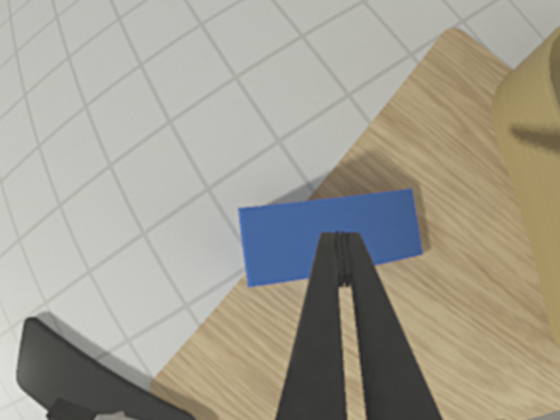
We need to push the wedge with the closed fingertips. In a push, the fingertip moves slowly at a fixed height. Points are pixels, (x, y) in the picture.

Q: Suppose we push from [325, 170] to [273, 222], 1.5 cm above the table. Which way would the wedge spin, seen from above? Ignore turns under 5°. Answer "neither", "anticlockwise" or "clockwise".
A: anticlockwise
